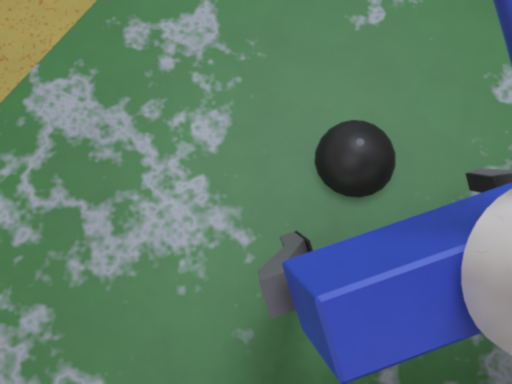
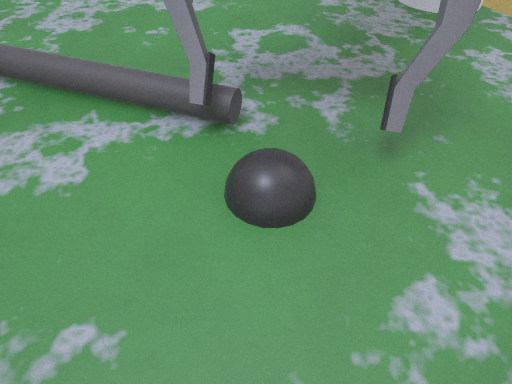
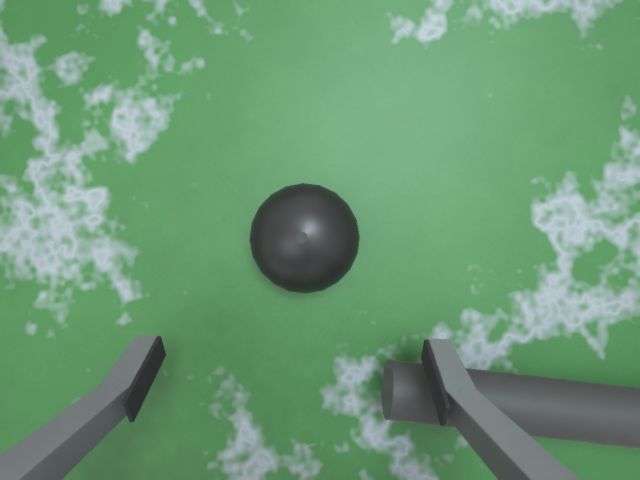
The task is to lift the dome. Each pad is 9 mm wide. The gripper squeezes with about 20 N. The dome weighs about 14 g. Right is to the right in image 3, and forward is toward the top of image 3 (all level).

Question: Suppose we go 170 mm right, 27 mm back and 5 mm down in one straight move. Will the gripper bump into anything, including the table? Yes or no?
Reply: Yes
